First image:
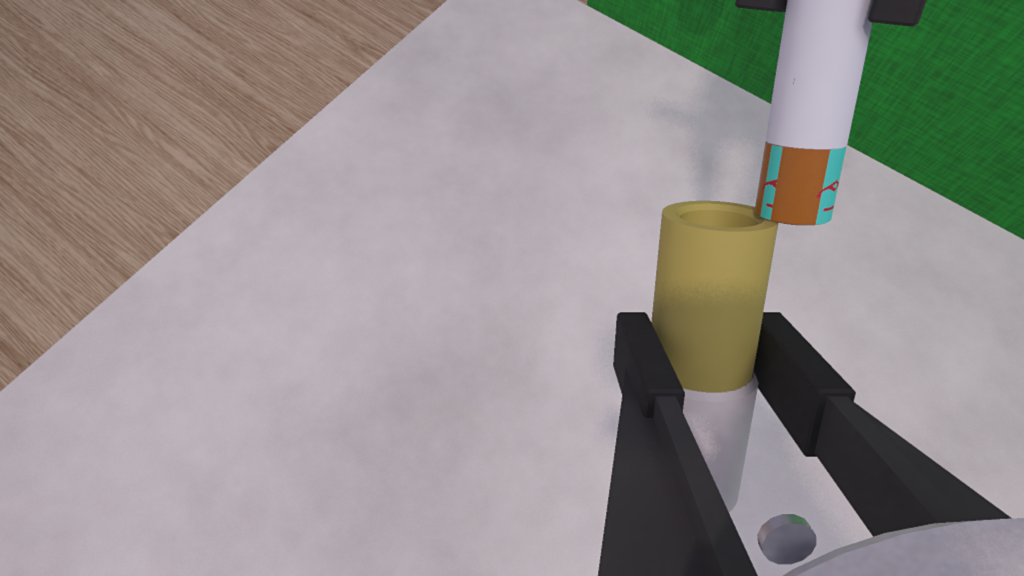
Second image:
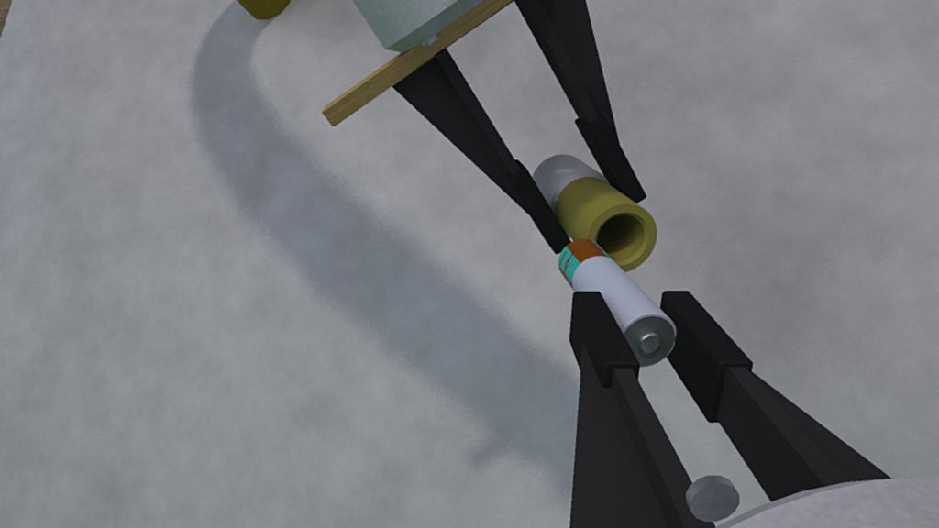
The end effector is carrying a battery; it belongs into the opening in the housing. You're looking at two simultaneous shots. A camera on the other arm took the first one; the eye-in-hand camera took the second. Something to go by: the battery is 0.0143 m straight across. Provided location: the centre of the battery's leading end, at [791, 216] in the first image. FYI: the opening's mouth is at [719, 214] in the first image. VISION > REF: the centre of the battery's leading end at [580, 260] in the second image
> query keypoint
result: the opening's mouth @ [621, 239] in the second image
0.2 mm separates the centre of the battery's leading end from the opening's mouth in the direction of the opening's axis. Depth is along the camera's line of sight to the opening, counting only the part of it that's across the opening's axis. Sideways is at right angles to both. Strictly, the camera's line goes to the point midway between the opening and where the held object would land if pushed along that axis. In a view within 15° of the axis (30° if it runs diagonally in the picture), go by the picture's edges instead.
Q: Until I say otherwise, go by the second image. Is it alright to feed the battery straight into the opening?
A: No. Shift the battery 13 mm right and 6 mm up in the image. Then push it straight in.
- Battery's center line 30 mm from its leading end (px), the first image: [820, 57]
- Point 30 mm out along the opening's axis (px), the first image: [740, 57]
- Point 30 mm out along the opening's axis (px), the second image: [665, 278]
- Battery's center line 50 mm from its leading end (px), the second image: [647, 341]
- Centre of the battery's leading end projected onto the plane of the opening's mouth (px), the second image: [580, 259]
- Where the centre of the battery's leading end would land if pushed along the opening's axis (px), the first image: [791, 217]
